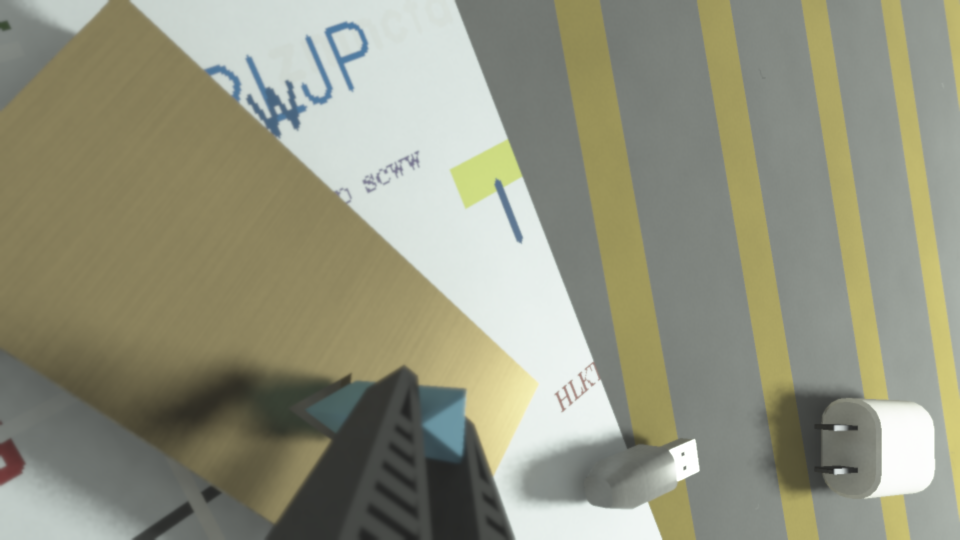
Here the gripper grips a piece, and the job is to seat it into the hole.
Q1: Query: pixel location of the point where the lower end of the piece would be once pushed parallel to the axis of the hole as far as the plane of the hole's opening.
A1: (331, 410)

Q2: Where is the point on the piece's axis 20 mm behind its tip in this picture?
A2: (401, 419)

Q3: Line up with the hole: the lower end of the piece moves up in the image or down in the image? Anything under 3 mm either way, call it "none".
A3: none

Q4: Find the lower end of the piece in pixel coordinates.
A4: (335, 411)

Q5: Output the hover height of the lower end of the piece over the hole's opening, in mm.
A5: 1.2

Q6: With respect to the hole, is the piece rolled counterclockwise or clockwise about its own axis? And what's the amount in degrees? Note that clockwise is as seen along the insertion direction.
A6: 0°

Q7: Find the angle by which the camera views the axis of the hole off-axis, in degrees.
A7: 30

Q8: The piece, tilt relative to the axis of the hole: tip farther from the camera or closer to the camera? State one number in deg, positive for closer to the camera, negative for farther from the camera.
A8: 0

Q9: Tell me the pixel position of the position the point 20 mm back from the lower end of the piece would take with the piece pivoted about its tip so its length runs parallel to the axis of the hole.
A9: (401, 419)

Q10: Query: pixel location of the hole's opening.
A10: (328, 410)
